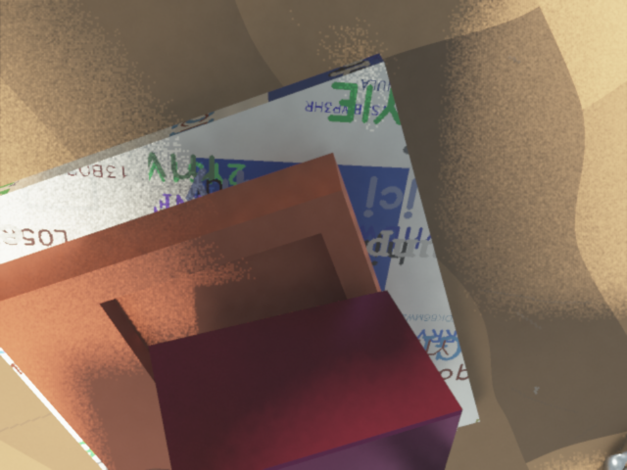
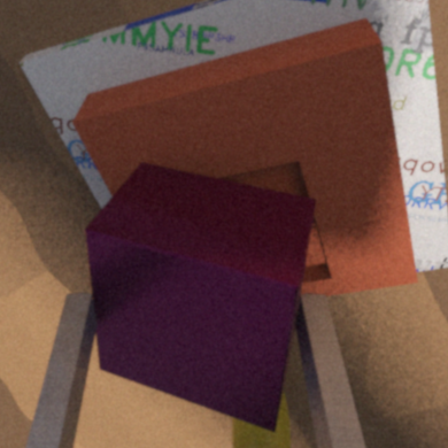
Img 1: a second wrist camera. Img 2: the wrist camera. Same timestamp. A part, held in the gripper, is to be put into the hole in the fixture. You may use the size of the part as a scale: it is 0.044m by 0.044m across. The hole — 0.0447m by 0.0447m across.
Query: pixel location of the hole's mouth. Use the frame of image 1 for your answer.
x=251, y=349
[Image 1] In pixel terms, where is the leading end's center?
x=274, y=391
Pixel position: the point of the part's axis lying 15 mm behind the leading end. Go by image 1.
x=298, y=455
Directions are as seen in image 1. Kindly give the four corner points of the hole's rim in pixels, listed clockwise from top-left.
x=98, y=303, x=321, y=232, x=382, y=389, x=196, y=441
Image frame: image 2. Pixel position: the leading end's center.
x=220, y=248
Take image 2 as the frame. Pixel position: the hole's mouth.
x=237, y=239
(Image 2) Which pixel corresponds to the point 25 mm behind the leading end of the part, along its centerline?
x=188, y=322
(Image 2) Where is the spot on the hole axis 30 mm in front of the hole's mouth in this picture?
x=237, y=336
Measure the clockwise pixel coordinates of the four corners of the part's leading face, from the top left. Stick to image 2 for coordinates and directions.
x=144, y=162, x=314, y=199, x=293, y=329, x=148, y=286
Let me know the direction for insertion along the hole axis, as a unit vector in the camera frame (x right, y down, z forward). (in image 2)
[0.08, -0.52, 0.85]
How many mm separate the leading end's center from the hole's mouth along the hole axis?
7.7 mm
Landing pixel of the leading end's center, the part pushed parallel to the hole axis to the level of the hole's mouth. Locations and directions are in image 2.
x=221, y=227
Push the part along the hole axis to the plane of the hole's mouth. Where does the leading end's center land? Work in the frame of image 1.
x=273, y=363
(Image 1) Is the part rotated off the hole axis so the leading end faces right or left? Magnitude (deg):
left, 15°
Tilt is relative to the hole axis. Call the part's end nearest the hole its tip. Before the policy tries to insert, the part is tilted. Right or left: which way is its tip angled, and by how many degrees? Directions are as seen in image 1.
Left, 15 degrees
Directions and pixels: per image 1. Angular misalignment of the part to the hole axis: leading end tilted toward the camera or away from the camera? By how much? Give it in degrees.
toward, 5°
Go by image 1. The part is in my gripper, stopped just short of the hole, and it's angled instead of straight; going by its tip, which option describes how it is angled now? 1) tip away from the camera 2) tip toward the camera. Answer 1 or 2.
2
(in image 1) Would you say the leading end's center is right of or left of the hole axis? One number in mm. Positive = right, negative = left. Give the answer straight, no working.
4.6
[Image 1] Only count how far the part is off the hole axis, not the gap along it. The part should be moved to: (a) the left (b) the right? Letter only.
a
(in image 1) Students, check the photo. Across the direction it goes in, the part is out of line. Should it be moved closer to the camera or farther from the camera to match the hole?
Closer
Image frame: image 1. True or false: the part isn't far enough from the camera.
False
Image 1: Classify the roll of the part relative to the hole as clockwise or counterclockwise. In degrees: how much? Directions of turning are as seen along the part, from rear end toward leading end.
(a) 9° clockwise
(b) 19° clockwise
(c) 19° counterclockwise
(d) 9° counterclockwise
b
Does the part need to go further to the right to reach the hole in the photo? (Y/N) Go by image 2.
Y
